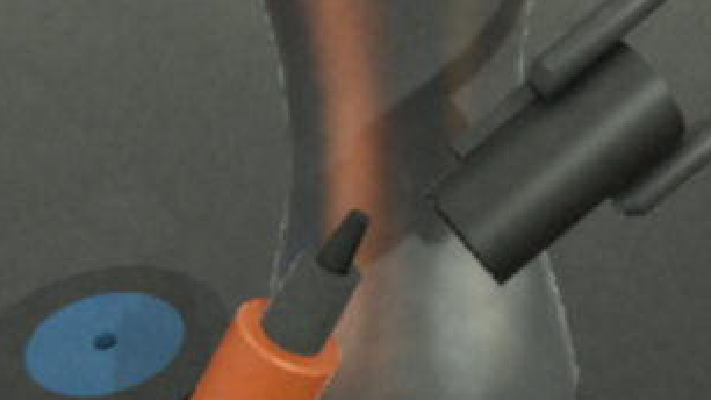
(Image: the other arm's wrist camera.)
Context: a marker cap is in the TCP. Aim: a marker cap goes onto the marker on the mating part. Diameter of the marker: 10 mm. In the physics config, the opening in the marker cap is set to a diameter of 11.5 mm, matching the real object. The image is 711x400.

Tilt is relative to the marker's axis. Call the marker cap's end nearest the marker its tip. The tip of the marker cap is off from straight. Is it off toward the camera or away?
toward

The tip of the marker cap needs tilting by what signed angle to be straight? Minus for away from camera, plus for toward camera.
-23.0°

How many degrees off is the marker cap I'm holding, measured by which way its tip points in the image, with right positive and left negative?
-18.4°

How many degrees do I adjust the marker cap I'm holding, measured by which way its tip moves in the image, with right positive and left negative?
18.4°

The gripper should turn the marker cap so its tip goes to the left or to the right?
So the tip goes to the right.

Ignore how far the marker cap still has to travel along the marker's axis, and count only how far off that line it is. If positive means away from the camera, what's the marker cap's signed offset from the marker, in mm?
-7.1 mm

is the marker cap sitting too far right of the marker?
yes

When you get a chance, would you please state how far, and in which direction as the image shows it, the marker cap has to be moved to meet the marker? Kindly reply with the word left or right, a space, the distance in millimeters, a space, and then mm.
left 12.7 mm

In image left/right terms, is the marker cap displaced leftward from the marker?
No
